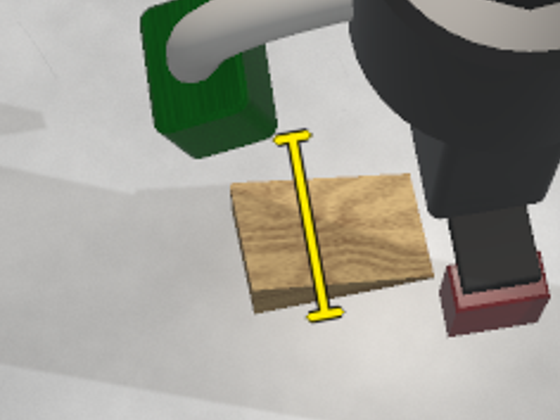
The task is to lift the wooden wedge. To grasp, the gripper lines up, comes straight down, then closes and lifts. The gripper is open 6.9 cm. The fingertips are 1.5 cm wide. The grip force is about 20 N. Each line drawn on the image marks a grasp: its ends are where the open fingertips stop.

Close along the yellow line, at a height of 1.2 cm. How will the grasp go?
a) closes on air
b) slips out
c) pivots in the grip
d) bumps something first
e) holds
e
